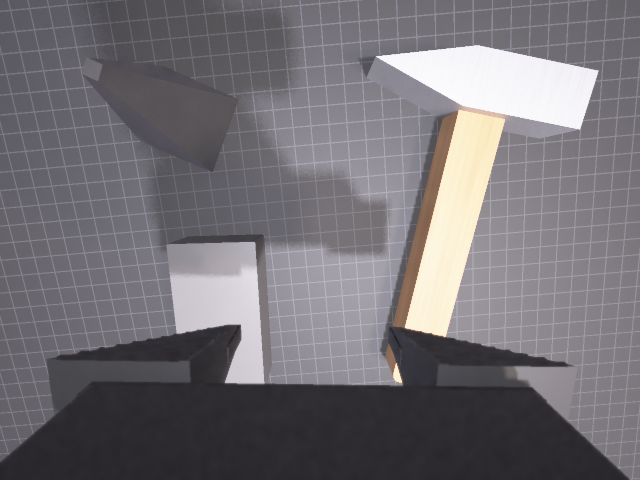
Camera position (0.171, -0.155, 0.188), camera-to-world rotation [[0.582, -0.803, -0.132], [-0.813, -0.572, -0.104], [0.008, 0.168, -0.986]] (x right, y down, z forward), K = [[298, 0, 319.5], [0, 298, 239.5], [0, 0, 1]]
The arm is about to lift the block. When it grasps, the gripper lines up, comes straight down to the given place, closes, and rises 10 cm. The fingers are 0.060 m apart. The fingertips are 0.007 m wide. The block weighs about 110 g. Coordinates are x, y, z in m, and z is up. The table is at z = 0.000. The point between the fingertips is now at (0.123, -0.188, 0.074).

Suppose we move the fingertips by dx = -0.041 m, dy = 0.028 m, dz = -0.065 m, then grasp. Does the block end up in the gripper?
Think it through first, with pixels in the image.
Open fingertips: (195, 308) and (290, 310)
Their height above the table: 0.009 m
Way in: a finger hits the block at (181, 326).
Answer: No.
